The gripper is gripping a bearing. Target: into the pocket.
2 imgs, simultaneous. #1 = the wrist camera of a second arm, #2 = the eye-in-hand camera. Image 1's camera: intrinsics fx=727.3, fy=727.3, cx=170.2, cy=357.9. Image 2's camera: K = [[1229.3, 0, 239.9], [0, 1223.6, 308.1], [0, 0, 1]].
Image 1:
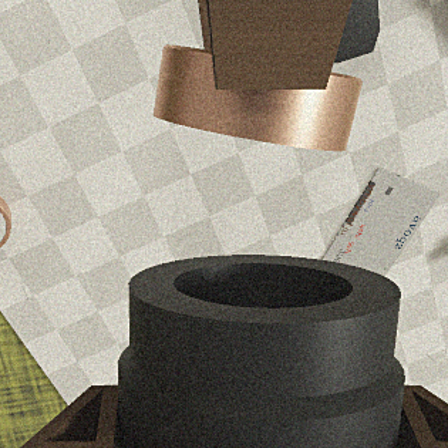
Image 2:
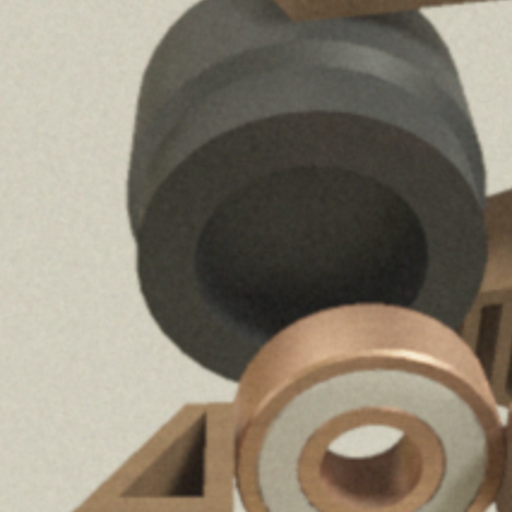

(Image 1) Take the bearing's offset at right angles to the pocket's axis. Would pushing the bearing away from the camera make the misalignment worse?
No

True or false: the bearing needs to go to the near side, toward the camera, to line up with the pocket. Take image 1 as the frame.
False

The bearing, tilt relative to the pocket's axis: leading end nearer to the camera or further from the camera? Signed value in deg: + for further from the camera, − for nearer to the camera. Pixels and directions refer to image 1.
0.7

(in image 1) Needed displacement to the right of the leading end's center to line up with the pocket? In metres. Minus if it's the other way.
0.0021

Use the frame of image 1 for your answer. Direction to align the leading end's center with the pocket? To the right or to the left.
Right

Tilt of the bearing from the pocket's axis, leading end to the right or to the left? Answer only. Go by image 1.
Left

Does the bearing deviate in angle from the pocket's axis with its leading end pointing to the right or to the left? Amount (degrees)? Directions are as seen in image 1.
9.4° left
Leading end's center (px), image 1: (249, 131)
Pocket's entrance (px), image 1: (261, 283)
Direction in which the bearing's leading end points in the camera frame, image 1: [-0.16, 0.91, 0.37]
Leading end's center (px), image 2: (360, 417)
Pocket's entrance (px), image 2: (311, 265)
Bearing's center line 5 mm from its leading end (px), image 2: (368, 453)
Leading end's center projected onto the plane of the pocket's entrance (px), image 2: (345, 286)
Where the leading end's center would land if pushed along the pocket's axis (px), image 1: (243, 290)
